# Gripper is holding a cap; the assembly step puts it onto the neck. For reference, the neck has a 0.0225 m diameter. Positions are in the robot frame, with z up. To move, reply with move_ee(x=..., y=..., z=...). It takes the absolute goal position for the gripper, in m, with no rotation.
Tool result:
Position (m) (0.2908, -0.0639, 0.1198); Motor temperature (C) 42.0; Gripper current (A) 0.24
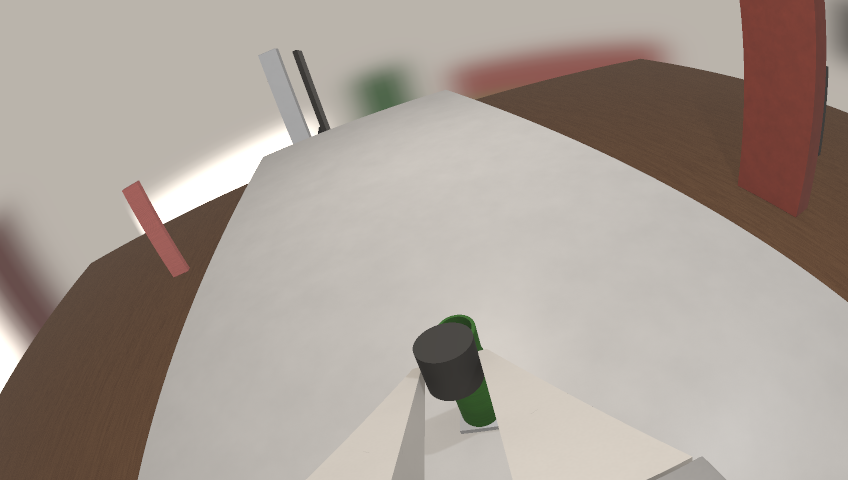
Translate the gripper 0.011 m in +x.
move_ee(x=0.3018, y=-0.0639, z=0.1198)
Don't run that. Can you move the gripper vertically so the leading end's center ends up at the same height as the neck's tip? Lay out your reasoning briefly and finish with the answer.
Now at (0.2908, -0.0639, 0.1198)
Move by (0.0000, 0.0000, -0.0033)
x: 0.2908 + 0.0000 = 0.2908
y: -0.0639 + 0.0000 = -0.0639
z: 0.1198 - 0.0033 = 0.1165
Answer: move_ee(x=0.2908, y=-0.0639, z=0.1165)
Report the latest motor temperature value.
42.0 C
